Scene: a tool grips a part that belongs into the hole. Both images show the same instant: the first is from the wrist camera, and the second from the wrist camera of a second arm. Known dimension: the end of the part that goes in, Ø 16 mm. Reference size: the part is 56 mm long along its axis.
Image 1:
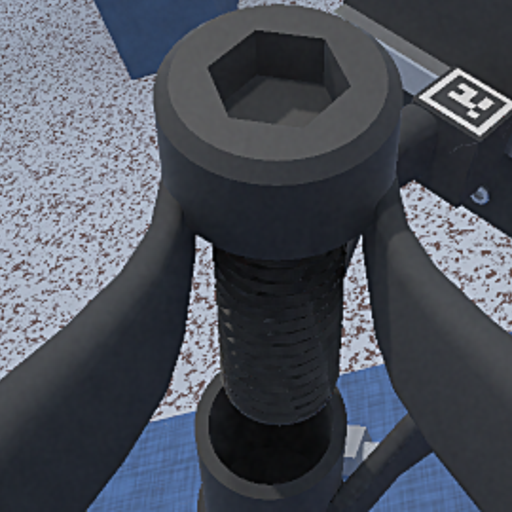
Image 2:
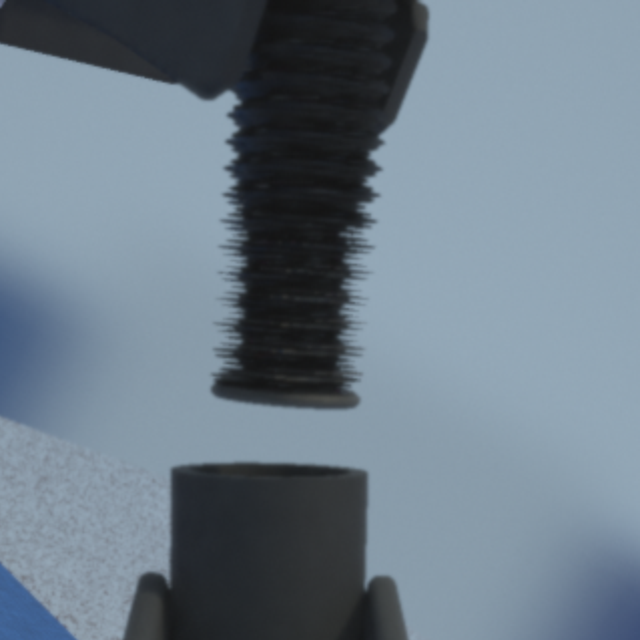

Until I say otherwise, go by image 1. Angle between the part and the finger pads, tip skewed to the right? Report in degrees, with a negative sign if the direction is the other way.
0.0
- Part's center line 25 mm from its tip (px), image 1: x=279, y=262
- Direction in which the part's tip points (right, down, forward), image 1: [-0.03, 0.72, 0.70]
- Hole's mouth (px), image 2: x=270, y=470
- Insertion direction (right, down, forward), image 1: [-0.03, 0.66, 0.75]
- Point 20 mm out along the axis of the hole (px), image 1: x=269, y=355
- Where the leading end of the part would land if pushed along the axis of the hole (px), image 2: x=283, y=473
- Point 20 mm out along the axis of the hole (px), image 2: x=274, y=278
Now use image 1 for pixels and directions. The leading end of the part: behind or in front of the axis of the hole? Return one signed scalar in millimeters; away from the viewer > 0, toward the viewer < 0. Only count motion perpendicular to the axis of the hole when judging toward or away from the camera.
3.6
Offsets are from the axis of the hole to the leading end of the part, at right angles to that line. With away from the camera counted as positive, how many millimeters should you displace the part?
-3.6 mm
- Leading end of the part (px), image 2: x=285, y=400
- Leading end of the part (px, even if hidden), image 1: x=280, y=373
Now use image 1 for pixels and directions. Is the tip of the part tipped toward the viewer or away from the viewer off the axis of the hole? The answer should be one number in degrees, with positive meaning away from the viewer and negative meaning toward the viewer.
-4.7
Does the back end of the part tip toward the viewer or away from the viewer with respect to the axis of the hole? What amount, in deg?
4.7° away
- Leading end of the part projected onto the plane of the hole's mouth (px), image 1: x=280, y=396
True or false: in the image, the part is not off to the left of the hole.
True
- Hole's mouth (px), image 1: x=271, y=421
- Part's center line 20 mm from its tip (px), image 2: x=300, y=200
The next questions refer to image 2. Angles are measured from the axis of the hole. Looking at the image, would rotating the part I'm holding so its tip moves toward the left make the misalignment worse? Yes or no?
Yes
